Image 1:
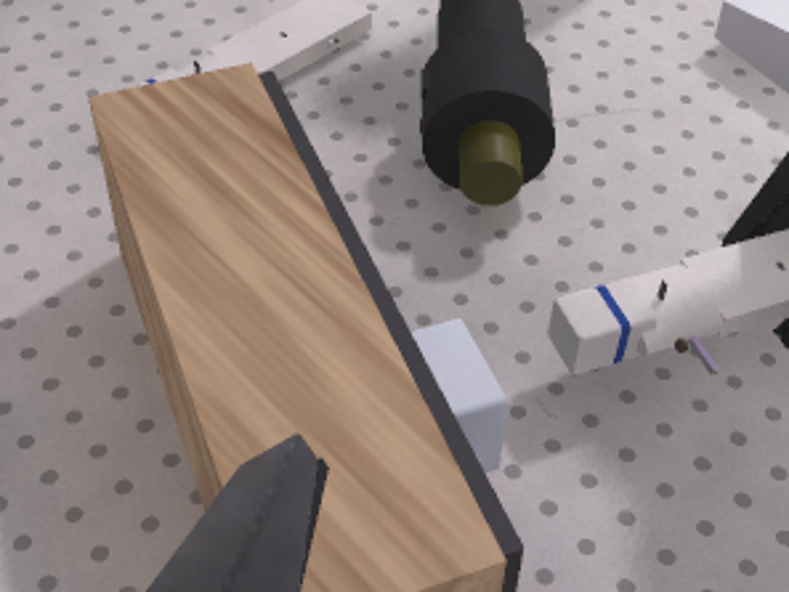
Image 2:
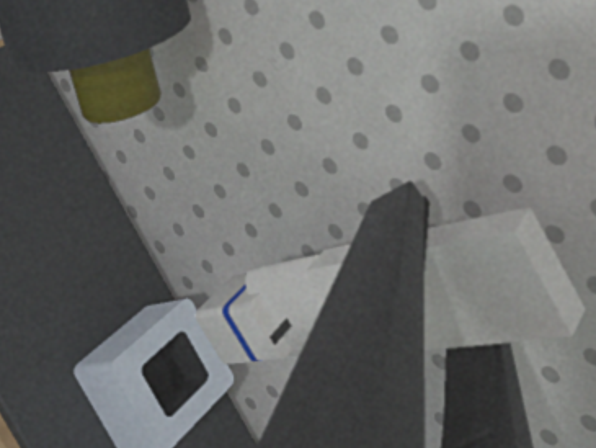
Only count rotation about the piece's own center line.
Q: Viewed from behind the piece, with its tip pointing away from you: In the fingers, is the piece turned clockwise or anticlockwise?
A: clockwise

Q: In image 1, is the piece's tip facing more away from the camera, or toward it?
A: toward

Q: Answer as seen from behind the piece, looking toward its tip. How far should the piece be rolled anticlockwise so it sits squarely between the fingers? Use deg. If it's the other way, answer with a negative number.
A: +8

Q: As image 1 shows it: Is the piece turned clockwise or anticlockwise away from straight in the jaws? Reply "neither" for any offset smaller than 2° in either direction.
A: anticlockwise

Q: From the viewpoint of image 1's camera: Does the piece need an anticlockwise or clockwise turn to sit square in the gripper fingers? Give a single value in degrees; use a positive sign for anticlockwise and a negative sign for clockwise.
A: -8
